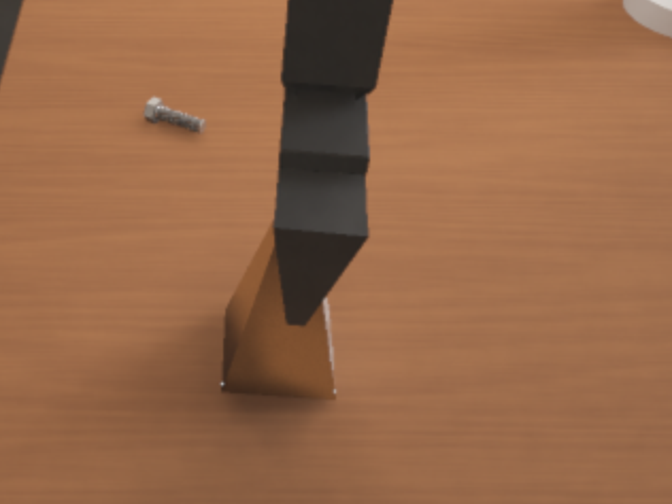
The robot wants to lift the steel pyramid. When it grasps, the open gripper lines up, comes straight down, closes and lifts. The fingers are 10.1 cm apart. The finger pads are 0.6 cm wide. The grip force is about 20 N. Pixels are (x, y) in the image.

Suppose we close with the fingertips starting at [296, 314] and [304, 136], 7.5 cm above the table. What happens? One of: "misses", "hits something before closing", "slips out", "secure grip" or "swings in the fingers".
secure grip
